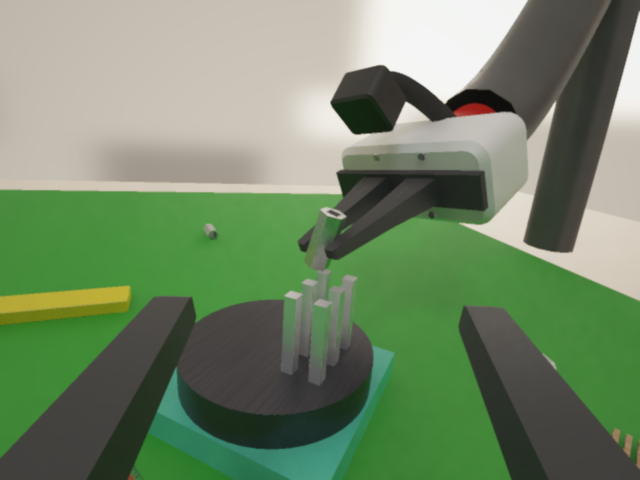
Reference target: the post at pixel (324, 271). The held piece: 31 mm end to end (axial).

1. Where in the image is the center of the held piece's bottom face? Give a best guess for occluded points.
(316, 264)
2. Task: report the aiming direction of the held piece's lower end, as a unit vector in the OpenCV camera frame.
[-0.29, 0.87, 0.39]
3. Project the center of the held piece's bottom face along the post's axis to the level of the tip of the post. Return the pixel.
(315, 268)
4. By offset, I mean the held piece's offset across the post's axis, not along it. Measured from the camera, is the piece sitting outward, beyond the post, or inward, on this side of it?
Outward
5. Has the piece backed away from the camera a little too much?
Yes
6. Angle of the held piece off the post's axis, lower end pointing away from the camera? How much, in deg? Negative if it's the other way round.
6
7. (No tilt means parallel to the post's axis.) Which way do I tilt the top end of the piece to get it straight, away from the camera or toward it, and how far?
Away from the camera, 6 degrees
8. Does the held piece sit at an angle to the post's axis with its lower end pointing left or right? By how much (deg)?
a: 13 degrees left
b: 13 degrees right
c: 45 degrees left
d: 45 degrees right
a
